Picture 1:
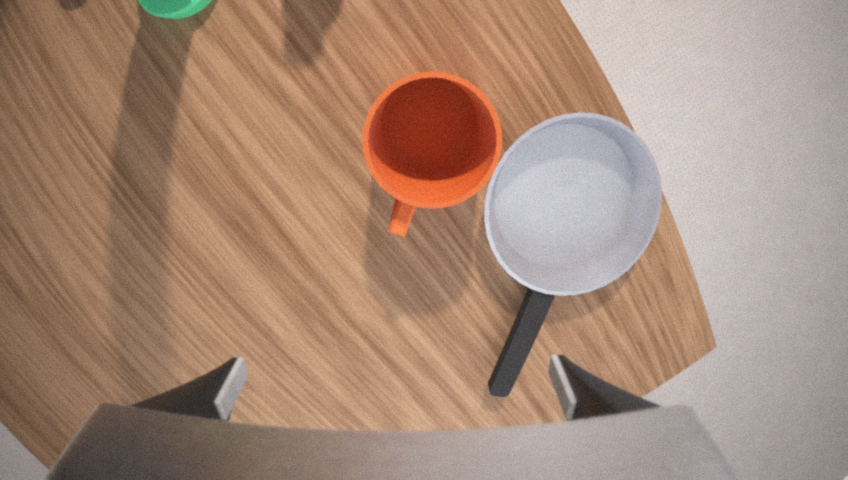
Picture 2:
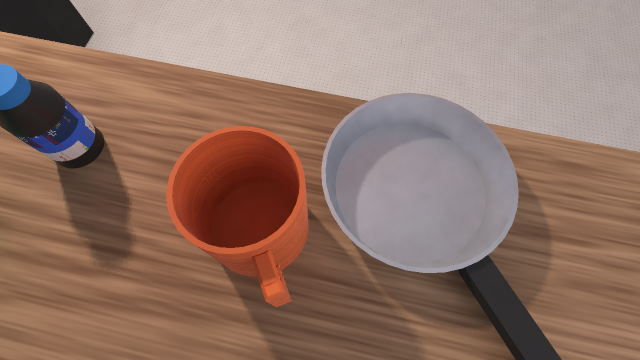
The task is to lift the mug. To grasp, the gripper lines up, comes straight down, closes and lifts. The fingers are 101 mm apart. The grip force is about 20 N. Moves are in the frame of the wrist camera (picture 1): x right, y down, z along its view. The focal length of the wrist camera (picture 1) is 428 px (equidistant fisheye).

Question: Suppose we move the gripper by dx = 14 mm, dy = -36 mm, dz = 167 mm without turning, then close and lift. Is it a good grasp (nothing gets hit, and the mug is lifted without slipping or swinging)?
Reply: No

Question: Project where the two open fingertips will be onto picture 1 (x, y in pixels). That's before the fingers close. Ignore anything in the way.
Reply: (358, 248) and (501, 245)

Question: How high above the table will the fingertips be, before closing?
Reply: 78 mm

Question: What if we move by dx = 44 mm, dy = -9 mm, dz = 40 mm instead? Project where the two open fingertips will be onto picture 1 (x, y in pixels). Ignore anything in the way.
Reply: (384, 323) and (618, 312)

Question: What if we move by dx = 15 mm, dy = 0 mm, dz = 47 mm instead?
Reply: (321, 337) and (551, 331)

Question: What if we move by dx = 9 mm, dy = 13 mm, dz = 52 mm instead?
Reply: (312, 363) and (535, 358)

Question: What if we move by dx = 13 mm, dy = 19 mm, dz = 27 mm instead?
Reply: (306, 393) and (558, 387)
